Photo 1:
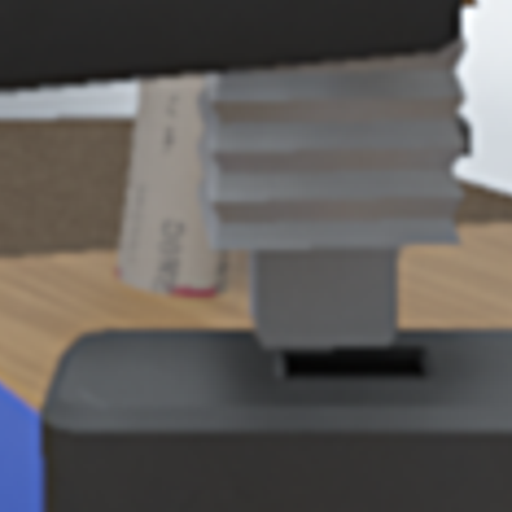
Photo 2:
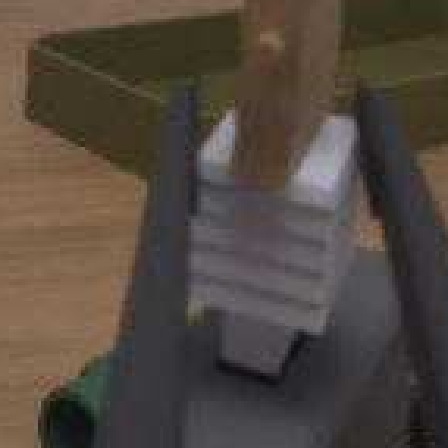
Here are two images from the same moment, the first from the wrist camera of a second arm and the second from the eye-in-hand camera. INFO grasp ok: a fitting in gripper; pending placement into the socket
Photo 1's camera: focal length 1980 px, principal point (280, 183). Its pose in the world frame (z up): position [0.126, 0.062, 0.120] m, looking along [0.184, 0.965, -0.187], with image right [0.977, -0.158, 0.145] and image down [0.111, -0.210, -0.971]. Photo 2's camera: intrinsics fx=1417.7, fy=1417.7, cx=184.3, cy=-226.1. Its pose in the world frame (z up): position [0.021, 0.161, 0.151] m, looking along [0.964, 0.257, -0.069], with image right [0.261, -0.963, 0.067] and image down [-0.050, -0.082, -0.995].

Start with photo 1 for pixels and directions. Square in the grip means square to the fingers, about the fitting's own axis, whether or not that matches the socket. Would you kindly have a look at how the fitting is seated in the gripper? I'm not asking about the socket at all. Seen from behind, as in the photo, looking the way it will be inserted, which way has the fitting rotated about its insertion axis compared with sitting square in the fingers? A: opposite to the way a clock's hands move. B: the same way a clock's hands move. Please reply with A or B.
B
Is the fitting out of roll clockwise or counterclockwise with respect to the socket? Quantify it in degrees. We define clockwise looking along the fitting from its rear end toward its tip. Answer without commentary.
6° counterclockwise
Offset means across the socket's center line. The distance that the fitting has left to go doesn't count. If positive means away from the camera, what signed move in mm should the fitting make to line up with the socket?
+0.8 mm
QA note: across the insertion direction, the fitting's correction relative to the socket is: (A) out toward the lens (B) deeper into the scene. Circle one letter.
B
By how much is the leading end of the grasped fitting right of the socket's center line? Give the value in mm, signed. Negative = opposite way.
-2.2
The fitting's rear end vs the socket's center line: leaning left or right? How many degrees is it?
1° right
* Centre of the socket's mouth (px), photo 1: (354, 361)
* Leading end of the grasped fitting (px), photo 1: (321, 333)
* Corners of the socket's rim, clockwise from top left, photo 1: (283, 348), (421, 348), (427, 375), (283, 375)
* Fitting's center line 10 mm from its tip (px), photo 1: (323, 186)
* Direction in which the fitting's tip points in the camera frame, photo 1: [-0.01, 0.97, 0.26]
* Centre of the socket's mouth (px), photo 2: (262, 349)
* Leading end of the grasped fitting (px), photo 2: (262, 343)
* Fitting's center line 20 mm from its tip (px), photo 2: (281, 158)
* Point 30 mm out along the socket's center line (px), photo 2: (274, 69)
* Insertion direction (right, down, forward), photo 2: [-0.03, 0.98, 0.21]
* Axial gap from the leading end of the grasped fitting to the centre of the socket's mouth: 2.2 mm
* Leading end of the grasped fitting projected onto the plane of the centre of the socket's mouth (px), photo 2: (261, 363)
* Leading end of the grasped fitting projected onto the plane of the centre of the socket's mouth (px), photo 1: (321, 365)
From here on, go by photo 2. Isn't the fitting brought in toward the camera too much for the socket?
Yes
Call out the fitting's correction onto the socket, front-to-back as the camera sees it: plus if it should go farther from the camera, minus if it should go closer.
+2.3 mm
